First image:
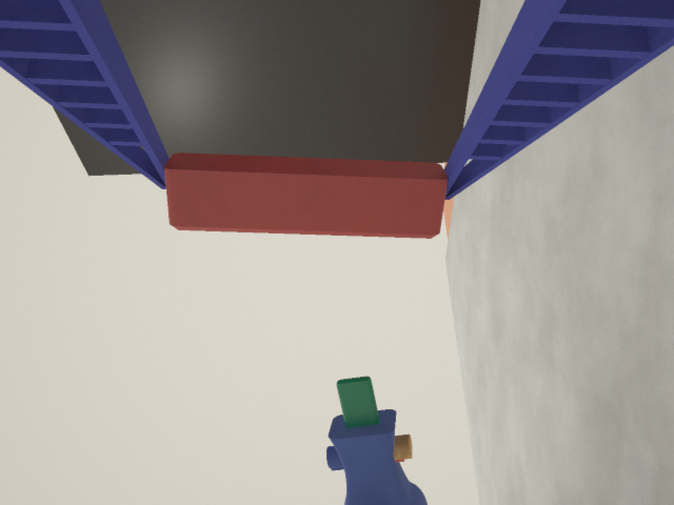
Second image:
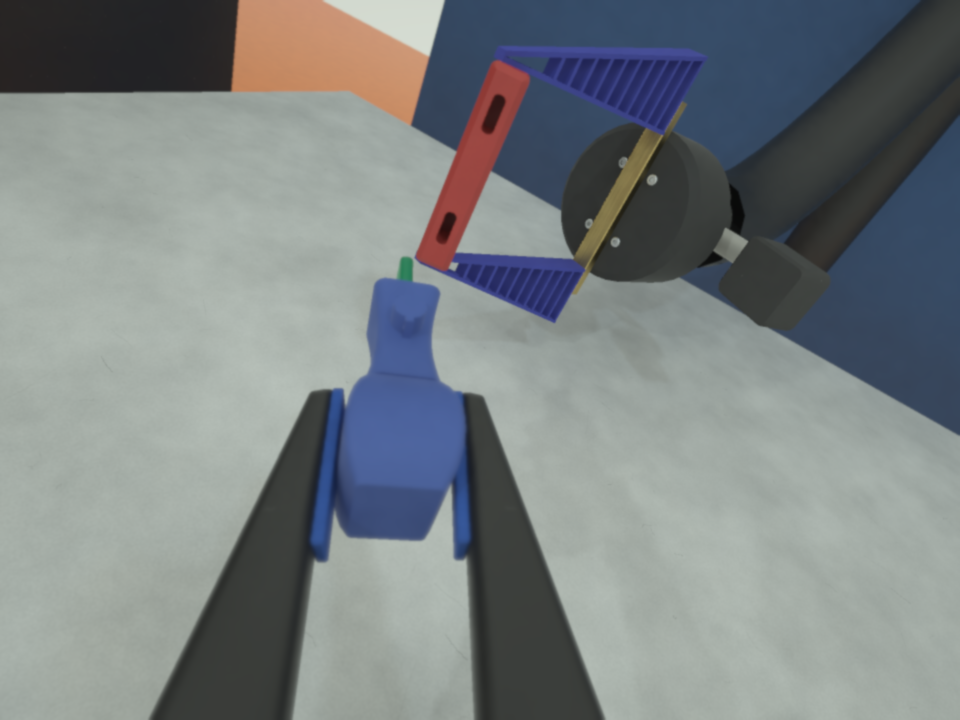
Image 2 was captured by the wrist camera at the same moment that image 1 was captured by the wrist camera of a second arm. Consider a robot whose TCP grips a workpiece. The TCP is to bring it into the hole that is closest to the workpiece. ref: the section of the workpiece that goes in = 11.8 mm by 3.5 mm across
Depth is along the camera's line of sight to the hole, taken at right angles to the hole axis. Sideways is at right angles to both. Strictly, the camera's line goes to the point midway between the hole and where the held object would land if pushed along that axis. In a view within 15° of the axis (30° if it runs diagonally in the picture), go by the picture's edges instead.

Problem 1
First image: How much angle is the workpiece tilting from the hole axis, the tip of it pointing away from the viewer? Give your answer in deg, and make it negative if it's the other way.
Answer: 14
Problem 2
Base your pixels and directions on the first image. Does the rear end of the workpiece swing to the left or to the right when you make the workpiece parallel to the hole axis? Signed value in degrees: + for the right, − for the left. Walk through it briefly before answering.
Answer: Tip at (353, 380)
30 mm back along its center line: (370, 459)
If it were straight, that would be at (347, 446)
The difference has a component of 23.3 px to the right
At about 2.88 px/mm, that's 23.3 / 2.88 = 8.1 mm
Its rear end leans asin(8.1 / 30) = 16° that way, so its tip points to the left
So: -16
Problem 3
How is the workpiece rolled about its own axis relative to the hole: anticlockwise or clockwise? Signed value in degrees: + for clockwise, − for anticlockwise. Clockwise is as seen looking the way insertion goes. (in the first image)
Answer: -9
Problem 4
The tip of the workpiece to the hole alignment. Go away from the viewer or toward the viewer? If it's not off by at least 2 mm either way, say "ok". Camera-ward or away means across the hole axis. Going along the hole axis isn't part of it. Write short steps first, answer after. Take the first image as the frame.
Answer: The first image: tip at (353, 380), hole at (377, 230)
The second image: tip at (404, 273), hole at (445, 228)
Let g be the gap along the axis, d the offset away from the first image's camera, and s the offset to the right in the first image
s ≈ -3.5 mm
In the first image it looks 50.1 mm out along the axis: 0.91 g - 0.42 d = 50.1
In the second image it looks -5.1 mm across the axis (right is positive): -0.99 d + 0.16 s = -5.1
Solving: g = 57.2 mm, d = 4.6 mm
So: Toward
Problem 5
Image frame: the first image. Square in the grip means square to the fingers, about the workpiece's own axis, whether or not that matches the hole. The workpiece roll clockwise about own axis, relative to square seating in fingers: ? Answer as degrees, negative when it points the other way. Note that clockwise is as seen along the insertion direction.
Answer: 8
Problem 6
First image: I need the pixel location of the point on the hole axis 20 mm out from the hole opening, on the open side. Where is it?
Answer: (372, 291)
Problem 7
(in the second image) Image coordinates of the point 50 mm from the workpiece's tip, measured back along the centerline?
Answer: (397, 429)
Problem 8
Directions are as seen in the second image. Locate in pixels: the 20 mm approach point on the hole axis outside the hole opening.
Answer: (437, 246)
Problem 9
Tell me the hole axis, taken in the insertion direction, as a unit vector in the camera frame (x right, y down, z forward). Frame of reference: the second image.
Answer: [0.08, -0.49, 0.87]
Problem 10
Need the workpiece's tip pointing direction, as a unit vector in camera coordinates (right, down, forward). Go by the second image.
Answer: [-0.06, -0.75, 0.66]
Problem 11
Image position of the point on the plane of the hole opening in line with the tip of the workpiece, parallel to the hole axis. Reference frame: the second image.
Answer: (436, 215)
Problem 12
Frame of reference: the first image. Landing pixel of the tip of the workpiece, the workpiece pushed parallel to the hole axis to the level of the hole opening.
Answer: (365, 222)
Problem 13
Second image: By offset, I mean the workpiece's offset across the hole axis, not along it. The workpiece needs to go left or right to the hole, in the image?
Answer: Right
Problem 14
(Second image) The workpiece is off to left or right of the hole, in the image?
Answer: Left
